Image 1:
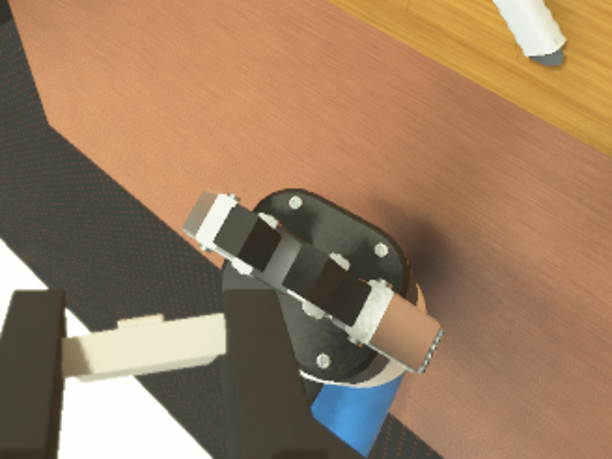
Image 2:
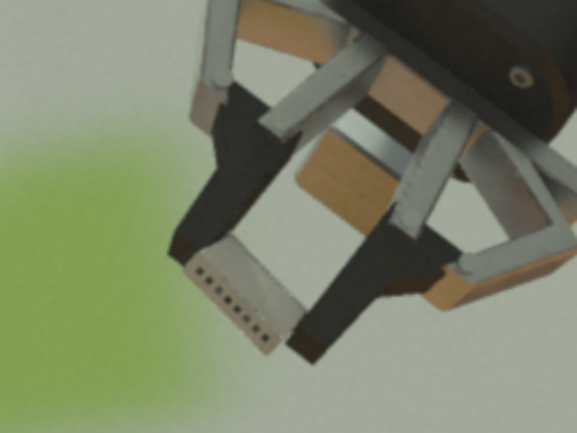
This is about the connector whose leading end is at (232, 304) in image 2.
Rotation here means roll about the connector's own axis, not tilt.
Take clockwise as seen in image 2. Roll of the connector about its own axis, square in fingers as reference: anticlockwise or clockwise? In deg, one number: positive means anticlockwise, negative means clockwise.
-8
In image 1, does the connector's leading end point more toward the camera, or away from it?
Away
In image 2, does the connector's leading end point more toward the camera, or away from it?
Toward
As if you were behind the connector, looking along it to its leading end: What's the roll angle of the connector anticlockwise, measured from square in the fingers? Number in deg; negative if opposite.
8
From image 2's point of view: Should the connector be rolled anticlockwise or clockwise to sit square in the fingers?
Anticlockwise
